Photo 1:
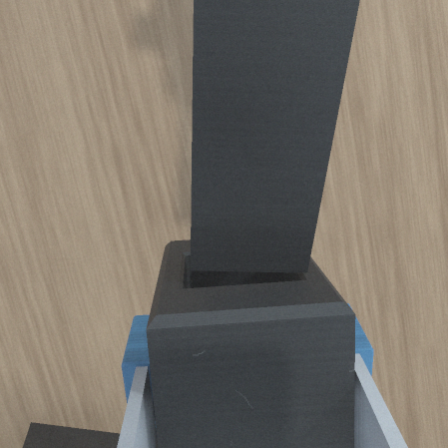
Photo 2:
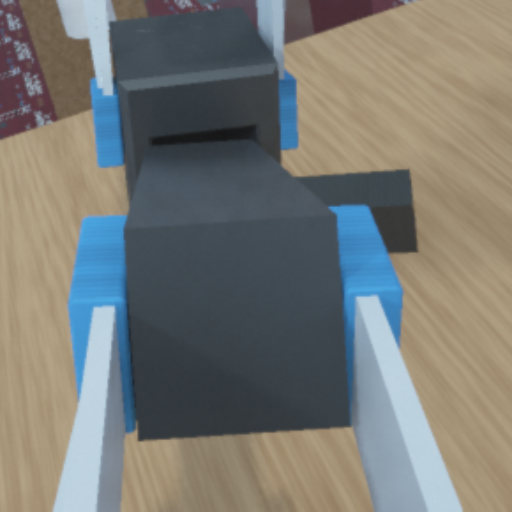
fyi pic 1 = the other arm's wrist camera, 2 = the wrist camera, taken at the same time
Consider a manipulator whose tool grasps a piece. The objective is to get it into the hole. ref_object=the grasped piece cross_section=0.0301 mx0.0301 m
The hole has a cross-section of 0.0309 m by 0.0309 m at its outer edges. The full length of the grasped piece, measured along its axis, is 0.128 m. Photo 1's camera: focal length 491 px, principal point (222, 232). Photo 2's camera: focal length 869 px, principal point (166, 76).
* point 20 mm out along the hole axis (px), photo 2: (218, 214)

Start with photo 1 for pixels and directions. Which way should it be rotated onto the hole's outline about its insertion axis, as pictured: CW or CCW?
CCW

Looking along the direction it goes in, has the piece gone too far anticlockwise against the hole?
No
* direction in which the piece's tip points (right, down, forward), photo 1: [-0.05, 0.81, 0.58]
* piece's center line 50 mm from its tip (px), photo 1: (262, 55)
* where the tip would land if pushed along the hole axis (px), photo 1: (246, 263)

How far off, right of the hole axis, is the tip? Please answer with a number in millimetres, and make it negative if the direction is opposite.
+3

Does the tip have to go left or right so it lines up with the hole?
left
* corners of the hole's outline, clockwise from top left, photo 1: (185, 253), (282, 246), (303, 279), (182, 287)
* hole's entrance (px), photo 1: (237, 264)
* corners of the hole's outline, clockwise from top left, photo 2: (151, 139), (256, 127), (260, 218), (160, 231)
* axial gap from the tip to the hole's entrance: 8 mm
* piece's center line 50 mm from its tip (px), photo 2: (211, 226)

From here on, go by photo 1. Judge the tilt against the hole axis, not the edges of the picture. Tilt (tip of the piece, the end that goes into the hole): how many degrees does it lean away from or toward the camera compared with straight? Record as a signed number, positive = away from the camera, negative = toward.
21°
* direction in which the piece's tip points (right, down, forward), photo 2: [0.00, -0.01, 1.00]
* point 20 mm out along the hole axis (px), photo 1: (234, 195)

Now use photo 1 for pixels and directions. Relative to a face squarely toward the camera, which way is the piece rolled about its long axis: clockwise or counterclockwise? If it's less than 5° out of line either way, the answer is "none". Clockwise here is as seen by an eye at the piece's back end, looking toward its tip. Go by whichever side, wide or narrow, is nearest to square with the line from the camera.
counterclockwise
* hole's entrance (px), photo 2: (207, 180)

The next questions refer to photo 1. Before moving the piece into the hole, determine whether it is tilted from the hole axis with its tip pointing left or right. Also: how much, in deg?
left, 6°

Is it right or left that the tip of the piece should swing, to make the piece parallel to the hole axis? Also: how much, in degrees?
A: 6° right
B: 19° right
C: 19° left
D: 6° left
A
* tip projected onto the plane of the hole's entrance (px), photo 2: (199, 181)
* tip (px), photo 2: (203, 194)
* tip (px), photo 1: (245, 237)

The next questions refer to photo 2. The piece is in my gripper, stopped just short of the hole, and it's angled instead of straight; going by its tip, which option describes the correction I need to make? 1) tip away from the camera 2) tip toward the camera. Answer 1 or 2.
2
